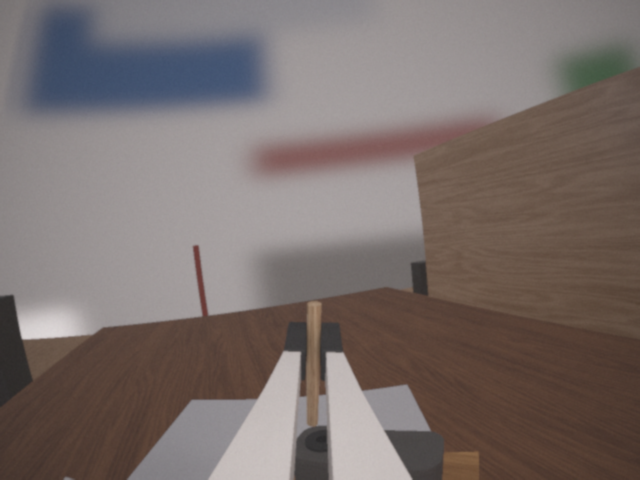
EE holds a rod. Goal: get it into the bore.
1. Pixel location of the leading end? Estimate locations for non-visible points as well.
(312, 422)

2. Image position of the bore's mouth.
(322, 438)

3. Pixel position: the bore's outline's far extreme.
(322, 435)

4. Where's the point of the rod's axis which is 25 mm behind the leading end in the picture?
(312, 383)

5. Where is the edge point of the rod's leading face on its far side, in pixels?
(311, 419)

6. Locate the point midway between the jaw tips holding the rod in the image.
(313, 336)

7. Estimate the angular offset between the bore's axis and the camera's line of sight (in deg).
56

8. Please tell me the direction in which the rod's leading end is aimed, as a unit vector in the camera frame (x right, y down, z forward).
[-0.02, 0.98, 0.20]

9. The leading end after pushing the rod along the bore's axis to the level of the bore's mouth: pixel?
(314, 438)

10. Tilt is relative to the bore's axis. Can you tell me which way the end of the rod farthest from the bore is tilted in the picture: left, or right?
Right

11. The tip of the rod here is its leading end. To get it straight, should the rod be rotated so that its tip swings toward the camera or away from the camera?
Toward the camera

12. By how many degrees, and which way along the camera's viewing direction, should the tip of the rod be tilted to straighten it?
11° toward the camera

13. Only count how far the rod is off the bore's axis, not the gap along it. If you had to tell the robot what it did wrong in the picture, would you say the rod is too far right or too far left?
I'd say it's too far left.

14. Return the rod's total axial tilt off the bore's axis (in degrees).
13
